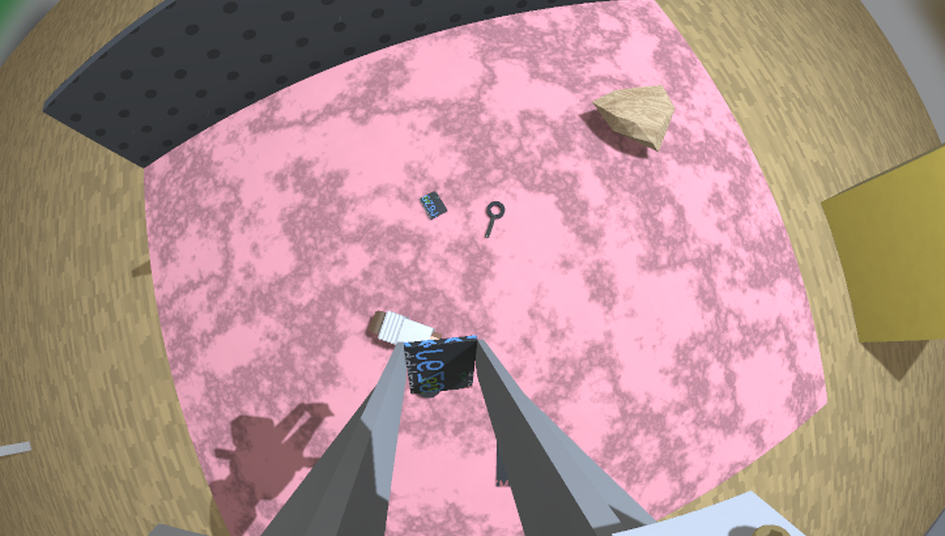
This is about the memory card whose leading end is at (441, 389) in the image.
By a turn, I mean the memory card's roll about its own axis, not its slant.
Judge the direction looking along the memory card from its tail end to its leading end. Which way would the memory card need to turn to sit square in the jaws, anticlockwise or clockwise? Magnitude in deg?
5.0° clockwise

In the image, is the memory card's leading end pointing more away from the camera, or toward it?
Away
